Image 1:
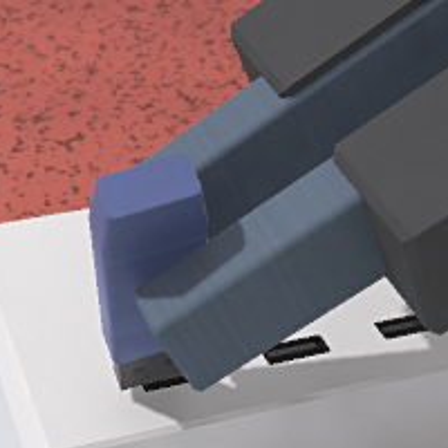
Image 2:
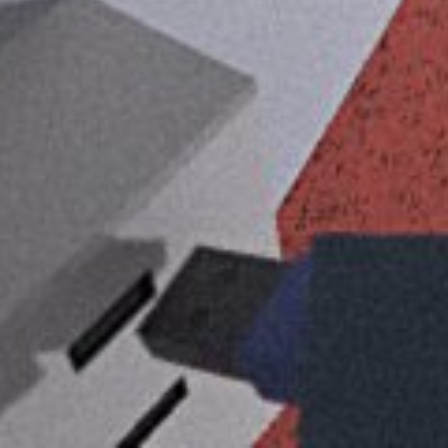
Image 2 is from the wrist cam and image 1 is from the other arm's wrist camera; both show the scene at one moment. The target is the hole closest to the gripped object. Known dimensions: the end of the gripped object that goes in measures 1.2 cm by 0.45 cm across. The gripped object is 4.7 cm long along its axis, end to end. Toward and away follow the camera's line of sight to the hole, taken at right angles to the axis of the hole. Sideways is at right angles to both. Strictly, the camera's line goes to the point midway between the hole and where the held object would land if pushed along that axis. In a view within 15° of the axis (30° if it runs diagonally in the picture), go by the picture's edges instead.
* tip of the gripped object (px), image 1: (150, 370)
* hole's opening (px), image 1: (173, 375)
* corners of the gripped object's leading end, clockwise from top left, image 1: (113, 369), (179, 348), (187, 371), (121, 391)
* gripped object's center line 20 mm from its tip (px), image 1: (149, 307)
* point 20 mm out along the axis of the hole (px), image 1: (181, 281)
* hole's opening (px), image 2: (113, 321)
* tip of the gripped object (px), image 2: (174, 300)
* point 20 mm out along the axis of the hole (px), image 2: (289, 426)
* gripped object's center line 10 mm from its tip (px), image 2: (261, 319)
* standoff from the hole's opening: 3.7 mm
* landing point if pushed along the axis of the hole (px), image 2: (144, 282)
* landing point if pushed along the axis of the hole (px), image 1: (149, 385)
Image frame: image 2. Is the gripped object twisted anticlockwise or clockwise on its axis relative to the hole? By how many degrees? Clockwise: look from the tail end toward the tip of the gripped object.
0 degrees
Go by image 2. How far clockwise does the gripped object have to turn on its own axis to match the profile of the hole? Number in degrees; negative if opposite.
0
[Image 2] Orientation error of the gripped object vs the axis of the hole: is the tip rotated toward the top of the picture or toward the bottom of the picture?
down
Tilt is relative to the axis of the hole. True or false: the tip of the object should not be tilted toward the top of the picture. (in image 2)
False
